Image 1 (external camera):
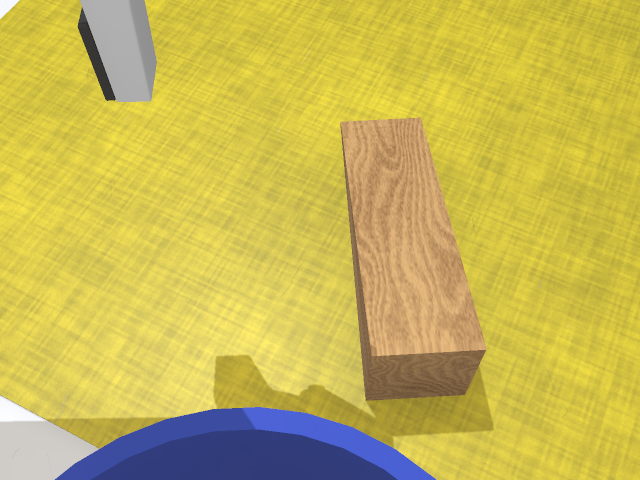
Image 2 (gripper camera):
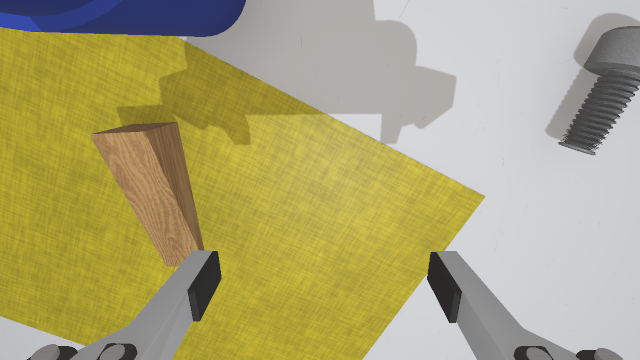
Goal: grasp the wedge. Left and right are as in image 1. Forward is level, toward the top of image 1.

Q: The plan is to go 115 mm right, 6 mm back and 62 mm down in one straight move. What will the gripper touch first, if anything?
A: Nothing
